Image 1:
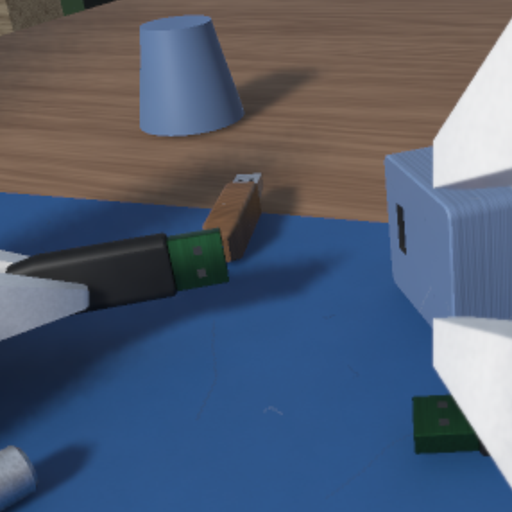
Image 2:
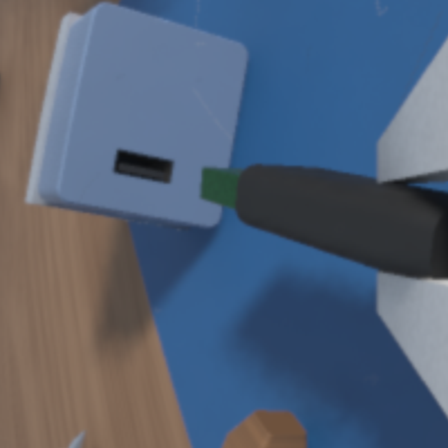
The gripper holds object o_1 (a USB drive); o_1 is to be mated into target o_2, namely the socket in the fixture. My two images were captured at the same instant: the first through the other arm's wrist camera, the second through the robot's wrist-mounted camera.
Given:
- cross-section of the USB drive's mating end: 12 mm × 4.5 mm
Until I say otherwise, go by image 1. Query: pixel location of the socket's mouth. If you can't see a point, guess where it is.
[401, 229]
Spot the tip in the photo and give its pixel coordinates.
[224, 254]
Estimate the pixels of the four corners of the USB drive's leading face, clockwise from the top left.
[219, 226], [229, 276], [229, 282], [220, 231]
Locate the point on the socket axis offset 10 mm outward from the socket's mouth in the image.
[361, 237]
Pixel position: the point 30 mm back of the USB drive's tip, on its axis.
[89, 278]
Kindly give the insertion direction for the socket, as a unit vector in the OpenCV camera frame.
[0.94, -0.21, 0.27]
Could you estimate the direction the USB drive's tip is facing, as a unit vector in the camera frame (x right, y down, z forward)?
[0.97, -0.18, 0.15]
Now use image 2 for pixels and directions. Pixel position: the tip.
[238, 184]
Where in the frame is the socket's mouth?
[144, 166]
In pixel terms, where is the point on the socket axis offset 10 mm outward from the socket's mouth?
[164, 165]
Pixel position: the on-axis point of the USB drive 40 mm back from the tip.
[432, 233]
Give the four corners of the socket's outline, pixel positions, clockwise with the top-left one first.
[117, 148], [174, 160], [170, 184], [112, 172]
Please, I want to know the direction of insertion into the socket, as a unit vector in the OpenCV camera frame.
[-0.58, -0.05, 0.81]
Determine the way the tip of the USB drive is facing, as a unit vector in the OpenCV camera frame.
[-0.57, -0.17, 0.80]
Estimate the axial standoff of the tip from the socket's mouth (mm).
41 mm
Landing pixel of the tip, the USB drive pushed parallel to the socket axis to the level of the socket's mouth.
[134, 185]
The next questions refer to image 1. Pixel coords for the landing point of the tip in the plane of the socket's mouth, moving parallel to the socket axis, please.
[395, 218]
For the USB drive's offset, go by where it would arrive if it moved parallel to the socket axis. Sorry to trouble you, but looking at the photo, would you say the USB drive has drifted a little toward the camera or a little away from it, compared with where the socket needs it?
away
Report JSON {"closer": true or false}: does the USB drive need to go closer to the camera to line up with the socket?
{"closer": true}
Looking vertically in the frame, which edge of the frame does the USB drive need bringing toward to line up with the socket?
The bottom edge
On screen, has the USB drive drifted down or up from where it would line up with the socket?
Up
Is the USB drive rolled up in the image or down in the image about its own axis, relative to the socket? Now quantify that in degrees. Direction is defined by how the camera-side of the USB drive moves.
Up, 9°
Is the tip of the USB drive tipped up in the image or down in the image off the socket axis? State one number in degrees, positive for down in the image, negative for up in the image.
+2
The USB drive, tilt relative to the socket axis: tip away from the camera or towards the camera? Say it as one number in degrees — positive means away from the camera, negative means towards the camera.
-7
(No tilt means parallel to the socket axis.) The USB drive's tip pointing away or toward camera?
toward
